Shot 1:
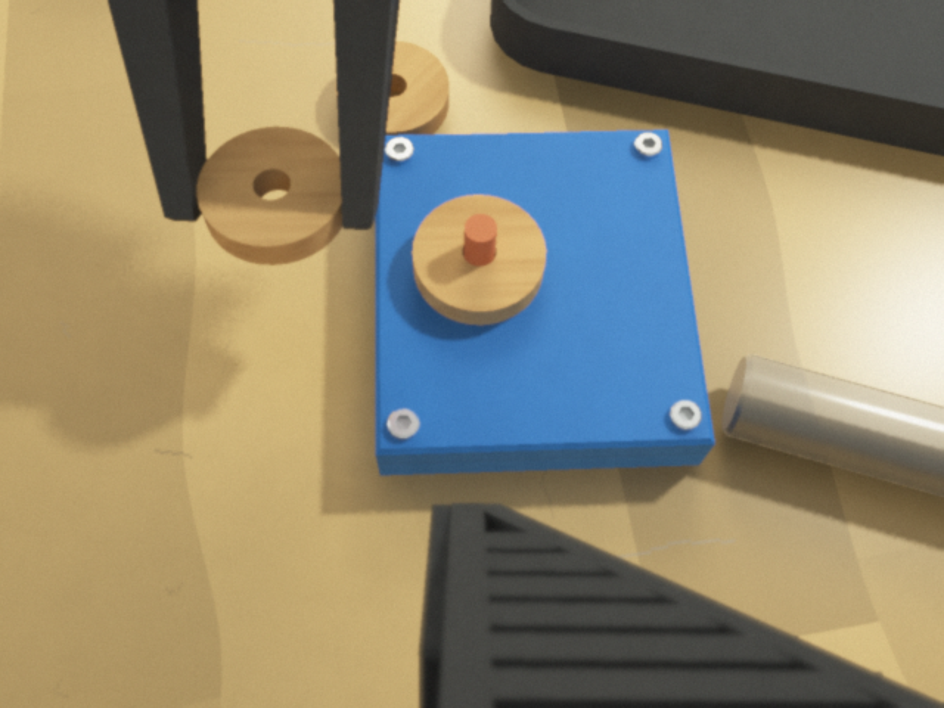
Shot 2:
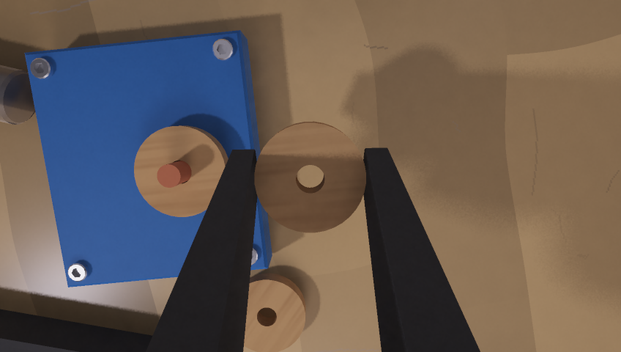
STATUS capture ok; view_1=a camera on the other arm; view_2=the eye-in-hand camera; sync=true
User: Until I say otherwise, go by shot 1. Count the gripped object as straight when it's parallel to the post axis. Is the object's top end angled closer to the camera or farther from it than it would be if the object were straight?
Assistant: It's angled farther from the camera.

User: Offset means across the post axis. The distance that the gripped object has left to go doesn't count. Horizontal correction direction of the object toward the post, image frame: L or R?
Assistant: R

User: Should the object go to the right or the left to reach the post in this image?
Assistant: The right

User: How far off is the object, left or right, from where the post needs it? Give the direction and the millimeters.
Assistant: 38 mm left

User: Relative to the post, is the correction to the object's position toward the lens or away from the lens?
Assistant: Toward the lens

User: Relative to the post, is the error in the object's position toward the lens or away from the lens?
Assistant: Away from the lens

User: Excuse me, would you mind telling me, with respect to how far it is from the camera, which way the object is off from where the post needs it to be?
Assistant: Too far from the camera
